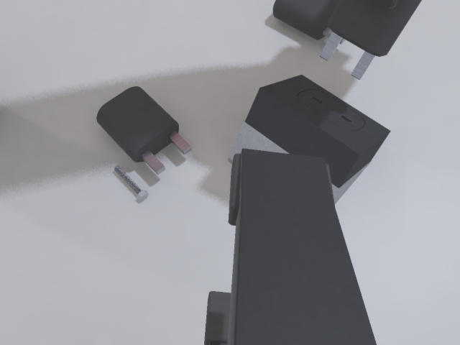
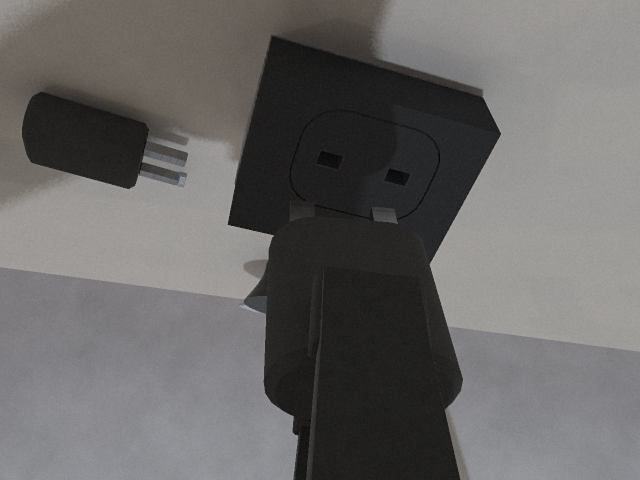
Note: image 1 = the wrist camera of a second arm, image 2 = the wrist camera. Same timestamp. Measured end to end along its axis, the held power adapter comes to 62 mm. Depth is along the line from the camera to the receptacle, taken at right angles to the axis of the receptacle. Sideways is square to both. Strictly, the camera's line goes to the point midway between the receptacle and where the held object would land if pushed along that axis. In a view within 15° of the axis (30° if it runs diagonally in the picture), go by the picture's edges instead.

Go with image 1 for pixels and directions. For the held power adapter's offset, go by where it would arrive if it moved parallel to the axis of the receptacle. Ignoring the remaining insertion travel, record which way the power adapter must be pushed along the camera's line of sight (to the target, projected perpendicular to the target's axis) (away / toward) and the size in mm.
Toward, 3 mm
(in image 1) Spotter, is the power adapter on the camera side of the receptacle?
No
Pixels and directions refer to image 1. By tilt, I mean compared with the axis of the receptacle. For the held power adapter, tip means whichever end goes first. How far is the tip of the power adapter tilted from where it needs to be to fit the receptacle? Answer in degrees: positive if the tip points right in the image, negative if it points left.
-2°
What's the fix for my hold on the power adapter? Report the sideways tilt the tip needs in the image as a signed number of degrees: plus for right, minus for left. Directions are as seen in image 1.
2°
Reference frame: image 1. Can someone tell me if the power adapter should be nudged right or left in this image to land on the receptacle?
It should be nudged right.
